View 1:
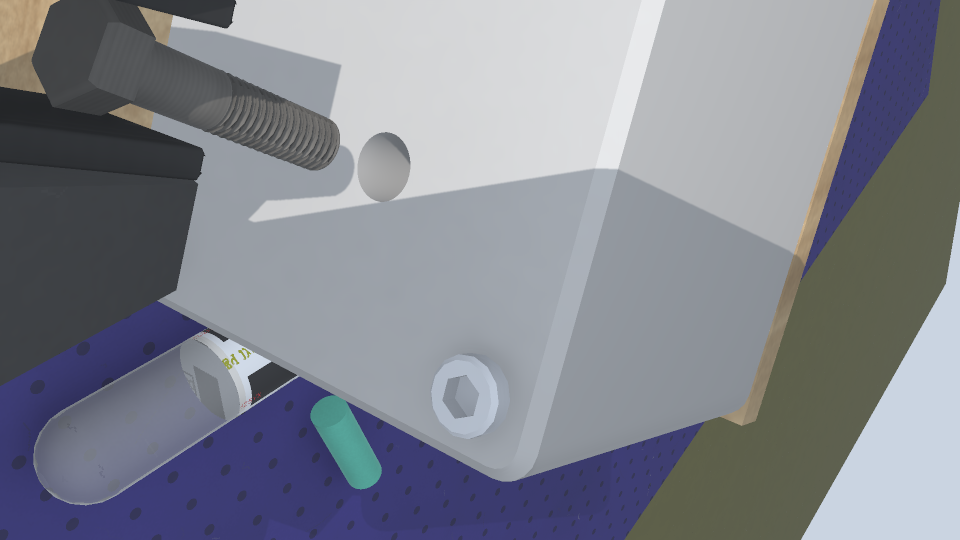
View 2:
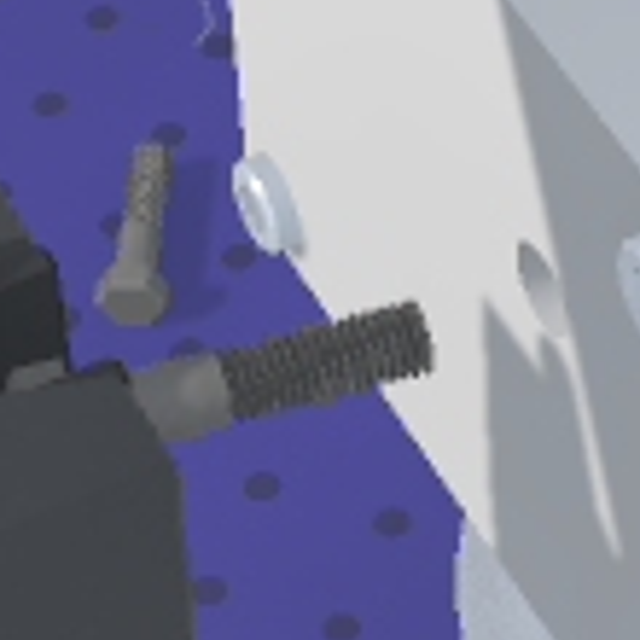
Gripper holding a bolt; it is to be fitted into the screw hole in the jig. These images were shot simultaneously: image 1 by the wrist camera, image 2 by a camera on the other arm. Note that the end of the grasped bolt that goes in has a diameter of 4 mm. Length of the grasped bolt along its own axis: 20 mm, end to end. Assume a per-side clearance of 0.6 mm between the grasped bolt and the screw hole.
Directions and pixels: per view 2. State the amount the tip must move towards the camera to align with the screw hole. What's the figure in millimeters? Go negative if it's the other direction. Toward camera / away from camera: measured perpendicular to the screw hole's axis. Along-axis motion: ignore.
1.2
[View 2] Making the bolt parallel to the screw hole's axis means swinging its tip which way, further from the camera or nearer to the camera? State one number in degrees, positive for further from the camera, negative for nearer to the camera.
6
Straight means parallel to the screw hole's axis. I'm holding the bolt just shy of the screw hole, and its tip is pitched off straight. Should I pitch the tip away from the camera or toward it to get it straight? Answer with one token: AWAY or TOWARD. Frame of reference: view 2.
AWAY
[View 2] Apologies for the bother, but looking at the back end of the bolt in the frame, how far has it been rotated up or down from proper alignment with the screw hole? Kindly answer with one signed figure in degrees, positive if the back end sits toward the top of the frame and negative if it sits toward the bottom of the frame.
+8°
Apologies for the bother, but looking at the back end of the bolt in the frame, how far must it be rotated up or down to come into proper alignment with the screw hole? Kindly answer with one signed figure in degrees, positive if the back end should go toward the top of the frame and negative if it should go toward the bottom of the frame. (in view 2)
-8°
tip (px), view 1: [319, 144]
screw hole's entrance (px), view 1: [383, 167]
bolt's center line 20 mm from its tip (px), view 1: [76, 44]
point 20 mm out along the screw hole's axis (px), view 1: [161, 137]
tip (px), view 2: [422, 335]
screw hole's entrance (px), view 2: [541, 289]
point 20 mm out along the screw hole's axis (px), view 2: [178, 441]
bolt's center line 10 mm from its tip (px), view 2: [229, 386]
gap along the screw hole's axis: 6.3 mm
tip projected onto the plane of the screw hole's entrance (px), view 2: [533, 289]
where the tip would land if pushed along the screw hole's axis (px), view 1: [378, 153]
